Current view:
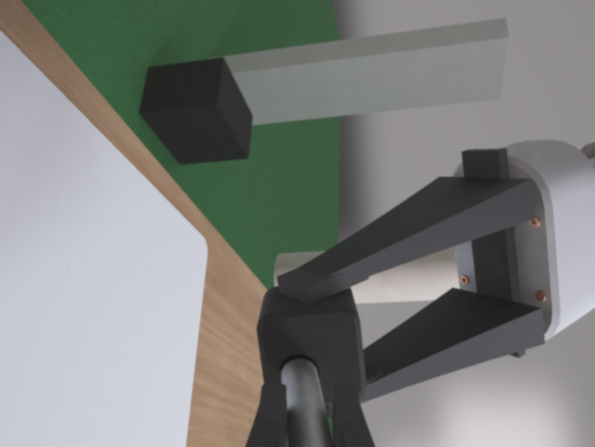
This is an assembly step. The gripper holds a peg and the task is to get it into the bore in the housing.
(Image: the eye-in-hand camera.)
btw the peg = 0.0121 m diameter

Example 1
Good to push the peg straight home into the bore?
Not yet. Tilt the peg's back end 6 degrees left and 6 degrees toward the camera, pivoting on its tip. Then push it straight in.
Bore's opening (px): (298, 372)
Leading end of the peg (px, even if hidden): (298, 373)
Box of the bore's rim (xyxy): [279, 354, 317, 390]
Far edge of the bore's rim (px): (298, 390)
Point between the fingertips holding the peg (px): (309, 410)
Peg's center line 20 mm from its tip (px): (305, 410)
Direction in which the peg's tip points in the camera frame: [-0.08, -0.30, 0.95]
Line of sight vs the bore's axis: 26 degrees
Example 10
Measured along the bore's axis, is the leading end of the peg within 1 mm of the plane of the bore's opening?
Yes
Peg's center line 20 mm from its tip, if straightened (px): (298, 404)
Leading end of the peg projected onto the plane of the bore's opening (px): (298, 372)
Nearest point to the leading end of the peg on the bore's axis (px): (298, 374)
